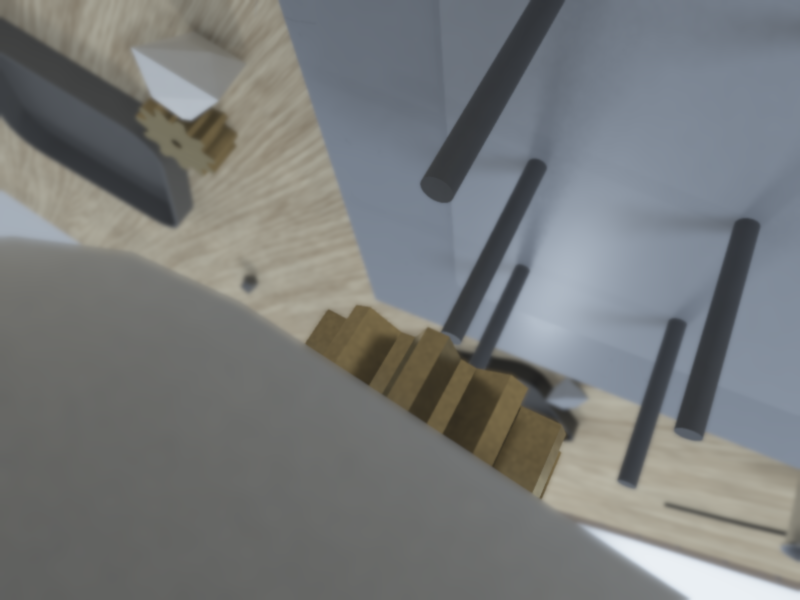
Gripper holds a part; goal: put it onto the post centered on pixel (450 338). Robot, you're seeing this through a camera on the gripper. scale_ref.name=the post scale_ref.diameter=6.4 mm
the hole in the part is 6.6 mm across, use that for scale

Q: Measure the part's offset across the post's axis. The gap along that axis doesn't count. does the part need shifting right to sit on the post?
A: no

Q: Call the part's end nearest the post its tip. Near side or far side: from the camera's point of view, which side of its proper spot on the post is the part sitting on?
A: Near side

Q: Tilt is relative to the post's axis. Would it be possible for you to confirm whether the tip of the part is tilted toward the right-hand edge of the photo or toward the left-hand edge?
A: It is tilted toward the right-hand edge.
